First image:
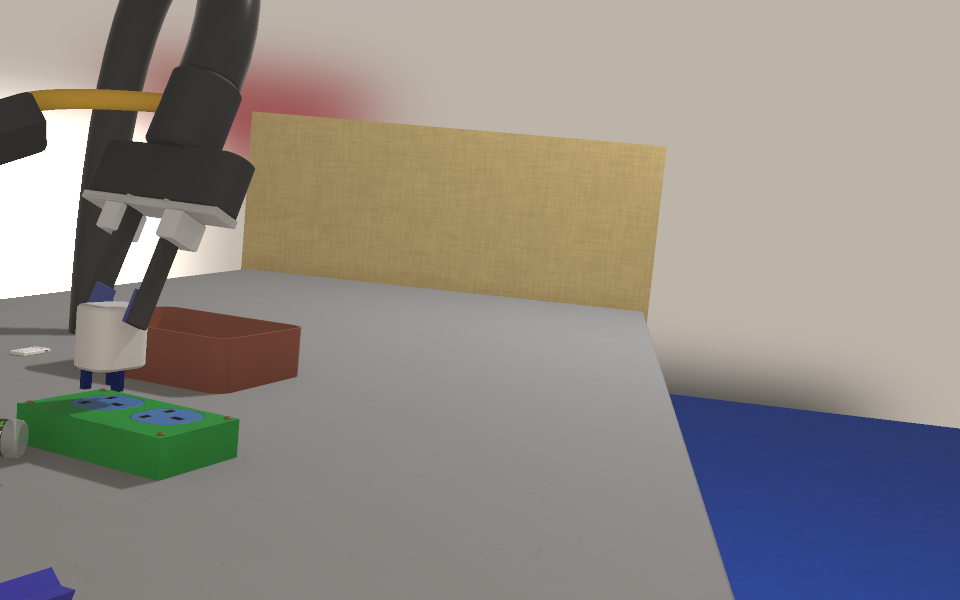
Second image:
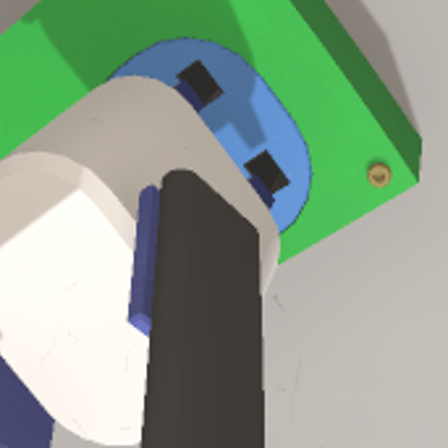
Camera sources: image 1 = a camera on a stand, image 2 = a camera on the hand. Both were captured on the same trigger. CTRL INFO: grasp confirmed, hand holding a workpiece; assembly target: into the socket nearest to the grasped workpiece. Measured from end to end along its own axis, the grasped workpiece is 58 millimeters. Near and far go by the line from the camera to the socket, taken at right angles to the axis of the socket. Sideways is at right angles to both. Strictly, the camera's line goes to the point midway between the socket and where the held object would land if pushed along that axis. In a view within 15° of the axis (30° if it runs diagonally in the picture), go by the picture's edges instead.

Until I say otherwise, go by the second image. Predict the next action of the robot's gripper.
It's lined up and straight, so slide it straight in.
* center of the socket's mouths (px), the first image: (107, 402)
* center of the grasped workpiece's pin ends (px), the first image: (108, 389)
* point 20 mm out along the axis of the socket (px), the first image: (109, 373)
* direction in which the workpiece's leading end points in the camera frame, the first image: [-0.10, 0.99, 0.09]
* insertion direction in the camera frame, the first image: [-0.09, 0.99, 0.09]
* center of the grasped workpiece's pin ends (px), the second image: (184, 169)
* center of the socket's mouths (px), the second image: (197, 154)
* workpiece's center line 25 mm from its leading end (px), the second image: (144, 221)
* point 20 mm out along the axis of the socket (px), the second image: (168, 190)
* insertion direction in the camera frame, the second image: [0.38, -0.42, 0.82]
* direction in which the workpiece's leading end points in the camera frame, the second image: [0.38, -0.42, 0.82]
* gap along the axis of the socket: 9 mm
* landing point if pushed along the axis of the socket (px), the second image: (197, 154)
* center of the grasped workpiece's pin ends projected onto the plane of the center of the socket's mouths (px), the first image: (107, 402)
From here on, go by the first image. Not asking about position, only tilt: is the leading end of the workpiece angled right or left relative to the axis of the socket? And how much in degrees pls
0 degrees
